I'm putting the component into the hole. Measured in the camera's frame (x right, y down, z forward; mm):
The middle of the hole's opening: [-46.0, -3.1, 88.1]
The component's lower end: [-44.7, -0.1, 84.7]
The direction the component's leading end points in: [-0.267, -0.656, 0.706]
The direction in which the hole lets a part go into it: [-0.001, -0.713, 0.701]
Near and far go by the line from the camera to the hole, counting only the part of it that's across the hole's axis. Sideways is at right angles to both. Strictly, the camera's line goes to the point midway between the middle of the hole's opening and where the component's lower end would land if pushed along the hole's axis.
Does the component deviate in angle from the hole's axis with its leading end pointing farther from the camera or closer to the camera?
Farther

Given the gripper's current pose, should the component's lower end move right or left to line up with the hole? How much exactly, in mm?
1 mm left

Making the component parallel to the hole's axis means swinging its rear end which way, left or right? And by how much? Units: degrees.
10.8° left

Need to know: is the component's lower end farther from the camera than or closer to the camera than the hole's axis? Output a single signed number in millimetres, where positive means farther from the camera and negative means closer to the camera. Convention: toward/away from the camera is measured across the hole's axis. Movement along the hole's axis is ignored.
-1
